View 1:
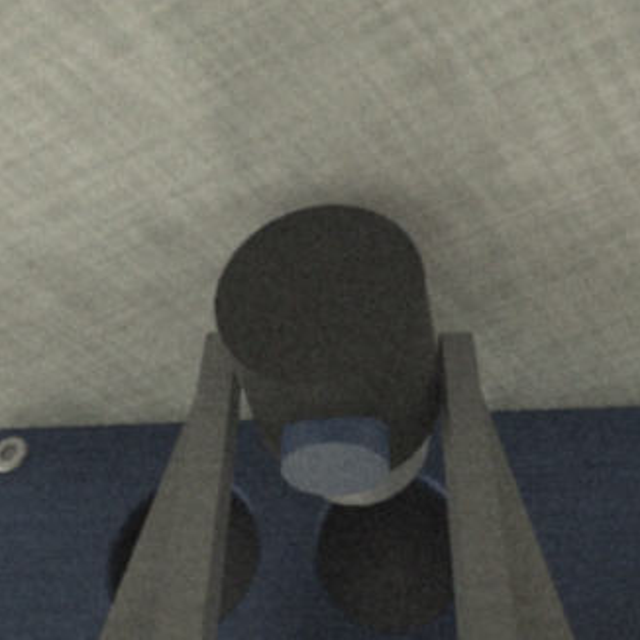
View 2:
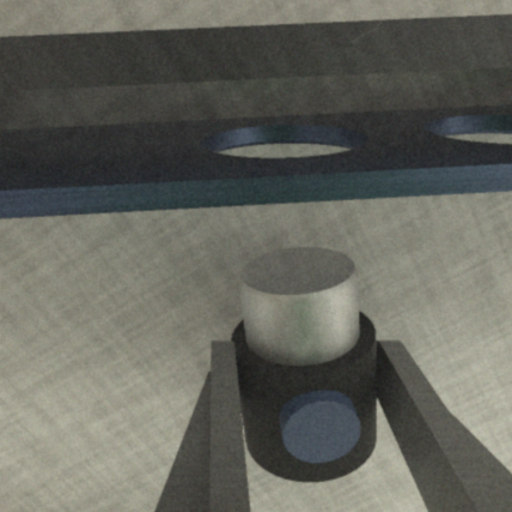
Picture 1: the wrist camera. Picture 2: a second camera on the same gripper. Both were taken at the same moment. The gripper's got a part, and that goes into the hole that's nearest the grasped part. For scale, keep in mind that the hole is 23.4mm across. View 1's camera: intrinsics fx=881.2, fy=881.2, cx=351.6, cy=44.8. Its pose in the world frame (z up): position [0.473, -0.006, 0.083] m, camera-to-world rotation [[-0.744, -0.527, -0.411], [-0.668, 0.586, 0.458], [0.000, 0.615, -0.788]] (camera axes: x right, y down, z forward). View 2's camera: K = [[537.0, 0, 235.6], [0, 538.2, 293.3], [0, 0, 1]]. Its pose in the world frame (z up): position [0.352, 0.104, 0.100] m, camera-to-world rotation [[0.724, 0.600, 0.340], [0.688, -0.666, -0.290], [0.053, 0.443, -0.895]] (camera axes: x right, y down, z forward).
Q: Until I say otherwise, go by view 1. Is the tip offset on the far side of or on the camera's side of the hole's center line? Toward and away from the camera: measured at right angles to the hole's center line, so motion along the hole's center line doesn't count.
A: far side

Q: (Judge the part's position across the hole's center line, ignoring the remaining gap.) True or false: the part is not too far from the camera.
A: False

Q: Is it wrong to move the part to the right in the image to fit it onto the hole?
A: No

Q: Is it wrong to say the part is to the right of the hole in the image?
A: Yes
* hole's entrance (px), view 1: (390, 544)
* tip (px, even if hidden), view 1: (361, 437)
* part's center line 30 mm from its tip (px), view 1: (327, 317)
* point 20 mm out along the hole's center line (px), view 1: (384, 482)
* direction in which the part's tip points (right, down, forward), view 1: [0.15, 0.78, 0.61]
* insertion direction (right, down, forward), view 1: [0.07, 0.79, 0.61]
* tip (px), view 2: (297, 268)
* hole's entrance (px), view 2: (283, 160)
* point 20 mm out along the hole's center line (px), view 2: (283, 286)
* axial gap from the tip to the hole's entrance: 20 mm
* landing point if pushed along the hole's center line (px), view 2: (298, 150)
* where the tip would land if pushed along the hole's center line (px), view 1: (368, 500)

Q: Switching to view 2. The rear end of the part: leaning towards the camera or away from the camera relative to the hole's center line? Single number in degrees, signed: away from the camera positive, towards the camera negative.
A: 1
